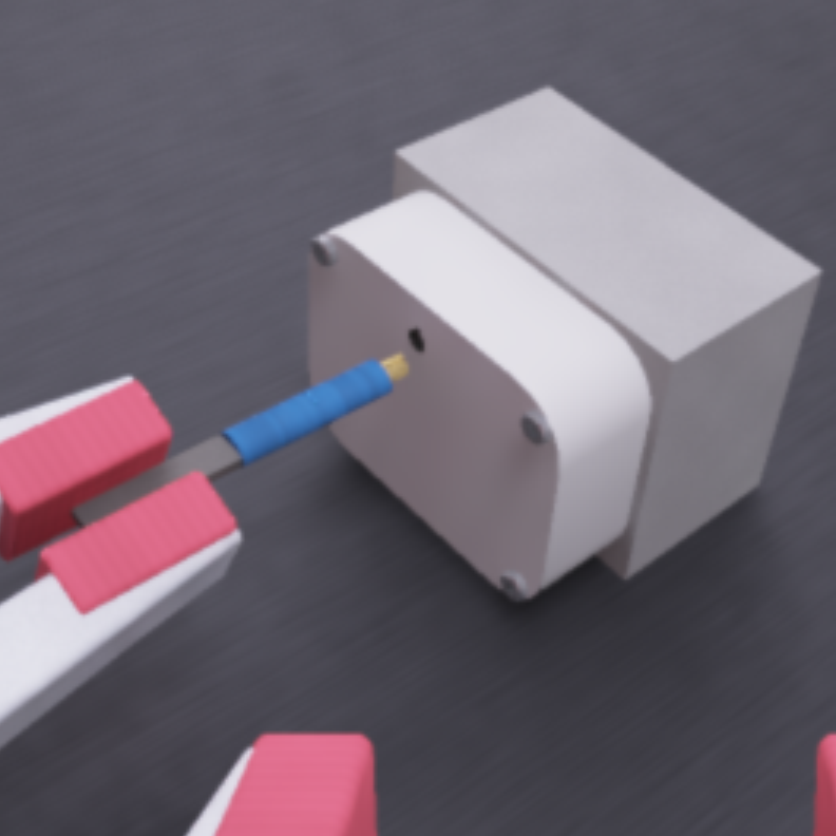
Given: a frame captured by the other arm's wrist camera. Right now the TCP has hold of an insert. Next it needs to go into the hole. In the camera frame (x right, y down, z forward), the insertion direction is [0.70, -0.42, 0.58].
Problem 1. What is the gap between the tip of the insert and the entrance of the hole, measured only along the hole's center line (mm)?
2.8 mm
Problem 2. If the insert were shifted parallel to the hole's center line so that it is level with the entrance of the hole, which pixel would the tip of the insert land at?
[414, 358]
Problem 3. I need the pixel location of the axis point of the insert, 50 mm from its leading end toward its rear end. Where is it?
[131, 499]
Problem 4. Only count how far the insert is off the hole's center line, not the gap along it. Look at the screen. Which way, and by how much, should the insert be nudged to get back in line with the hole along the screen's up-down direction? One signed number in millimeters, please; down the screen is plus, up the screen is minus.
-2.5 mm
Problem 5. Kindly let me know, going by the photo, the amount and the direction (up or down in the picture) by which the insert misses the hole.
Down, 2.5 mm
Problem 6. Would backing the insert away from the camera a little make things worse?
Yes
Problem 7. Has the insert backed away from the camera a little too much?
Yes
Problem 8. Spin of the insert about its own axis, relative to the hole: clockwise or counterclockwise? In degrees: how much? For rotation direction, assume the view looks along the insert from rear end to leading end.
Hard to tell from this view: somewhere between 46 degrees clockwise and 11 degrees counterclockwise. A closer look or another angle would help.
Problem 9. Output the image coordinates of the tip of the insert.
[401, 365]
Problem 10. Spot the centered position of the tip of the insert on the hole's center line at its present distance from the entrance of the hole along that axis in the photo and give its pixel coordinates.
[403, 347]
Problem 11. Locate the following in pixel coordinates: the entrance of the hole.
[416, 340]
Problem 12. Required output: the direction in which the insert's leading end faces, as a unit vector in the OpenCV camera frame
[0.72, -0.40, 0.56]
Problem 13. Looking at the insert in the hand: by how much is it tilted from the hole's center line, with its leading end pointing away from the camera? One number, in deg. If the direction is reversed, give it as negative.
-1
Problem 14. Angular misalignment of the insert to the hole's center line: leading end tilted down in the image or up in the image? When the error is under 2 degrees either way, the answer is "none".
none
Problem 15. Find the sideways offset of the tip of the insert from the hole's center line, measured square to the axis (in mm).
4.2 mm
